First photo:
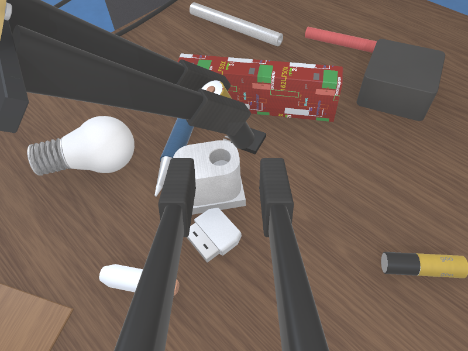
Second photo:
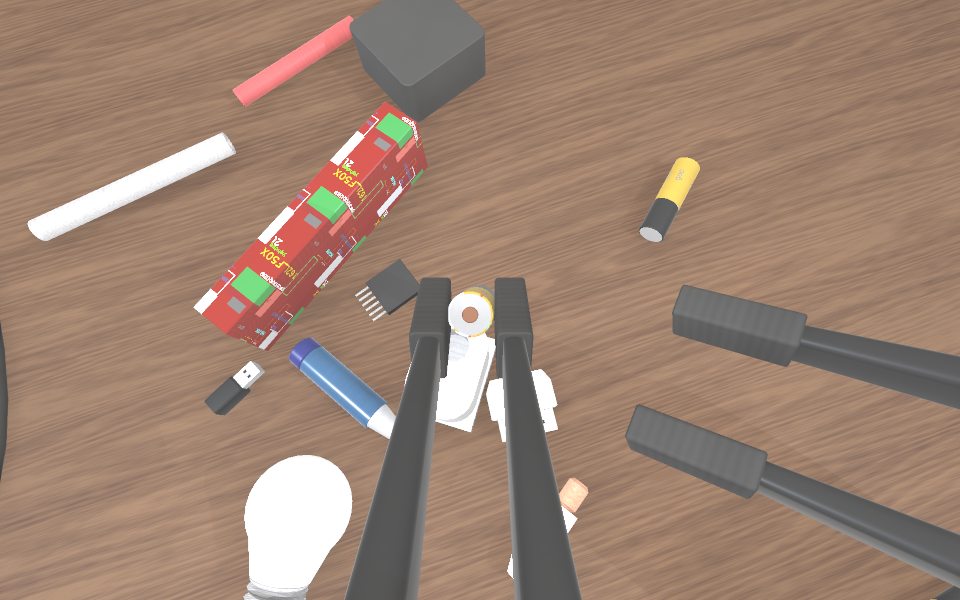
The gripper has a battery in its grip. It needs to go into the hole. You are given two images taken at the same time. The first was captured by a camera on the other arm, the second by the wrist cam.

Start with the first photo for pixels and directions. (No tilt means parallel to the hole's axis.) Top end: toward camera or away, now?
toward
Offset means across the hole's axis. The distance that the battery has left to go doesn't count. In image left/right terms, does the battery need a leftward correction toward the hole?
Yes
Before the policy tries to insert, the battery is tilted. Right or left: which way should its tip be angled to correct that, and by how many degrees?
Left, 19 degrees
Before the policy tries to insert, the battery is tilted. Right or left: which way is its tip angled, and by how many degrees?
Right, 19 degrees
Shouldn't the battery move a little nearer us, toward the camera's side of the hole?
No
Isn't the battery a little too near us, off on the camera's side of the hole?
Yes
